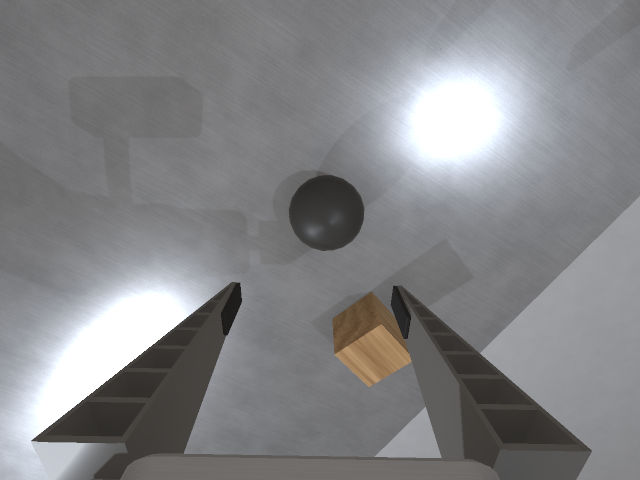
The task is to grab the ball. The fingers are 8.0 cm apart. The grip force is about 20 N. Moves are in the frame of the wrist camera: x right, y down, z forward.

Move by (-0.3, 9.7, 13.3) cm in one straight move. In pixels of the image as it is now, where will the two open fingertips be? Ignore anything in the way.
(274, 367) and (356, 368)

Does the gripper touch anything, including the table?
Yes.
